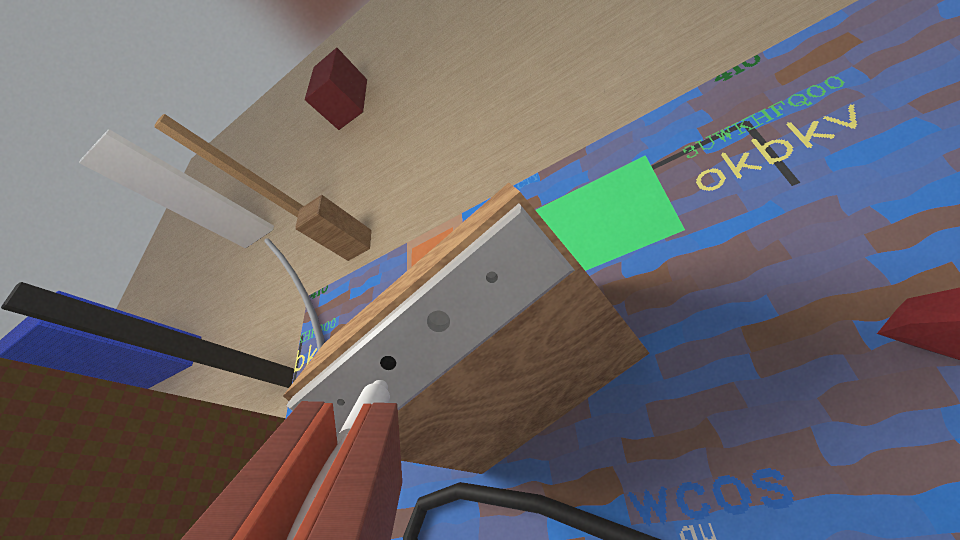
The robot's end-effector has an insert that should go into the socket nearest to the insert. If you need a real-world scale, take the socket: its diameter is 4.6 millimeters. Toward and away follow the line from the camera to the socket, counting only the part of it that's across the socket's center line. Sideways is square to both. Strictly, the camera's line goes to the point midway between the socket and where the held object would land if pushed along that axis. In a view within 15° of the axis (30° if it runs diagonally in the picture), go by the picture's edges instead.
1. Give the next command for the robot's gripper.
Tilt the insert's tail end 2° to the right, pivoting on its tip. Shift the insert 1.1 mm nearer to the camera. Then slide it straight in.
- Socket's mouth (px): x=388, y=363
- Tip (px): x=380, y=385
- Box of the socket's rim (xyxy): [380, 355, 396, 370]
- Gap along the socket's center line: 9.6 mm
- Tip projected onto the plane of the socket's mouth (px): x=388, y=366
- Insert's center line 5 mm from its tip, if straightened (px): x=376, y=396
